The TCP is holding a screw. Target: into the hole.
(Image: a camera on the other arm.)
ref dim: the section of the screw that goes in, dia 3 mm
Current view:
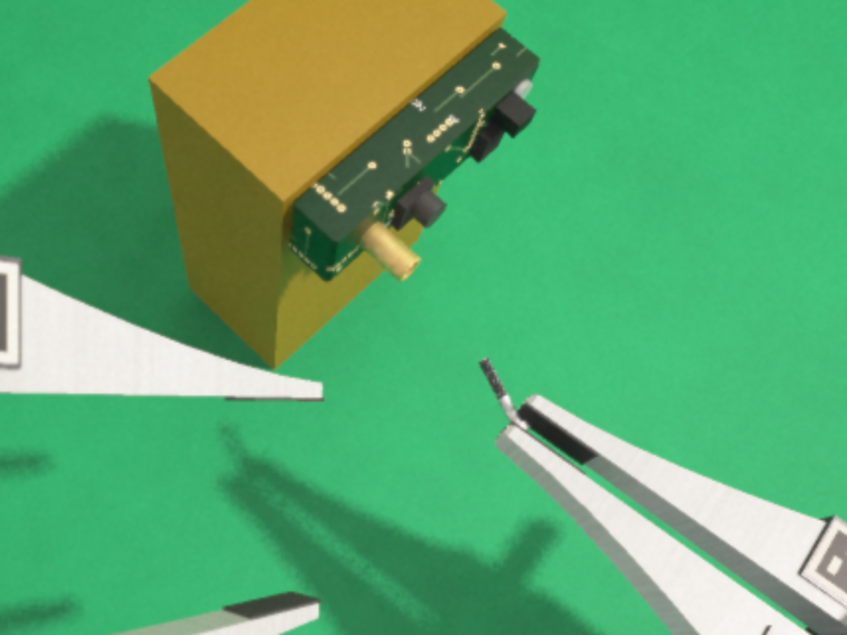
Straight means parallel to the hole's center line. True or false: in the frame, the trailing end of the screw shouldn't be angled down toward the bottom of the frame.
True
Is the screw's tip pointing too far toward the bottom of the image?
No
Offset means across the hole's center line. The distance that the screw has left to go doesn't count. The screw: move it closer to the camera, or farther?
Closer
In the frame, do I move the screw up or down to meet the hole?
up
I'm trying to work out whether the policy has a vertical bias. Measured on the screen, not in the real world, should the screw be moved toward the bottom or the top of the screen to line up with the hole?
Top
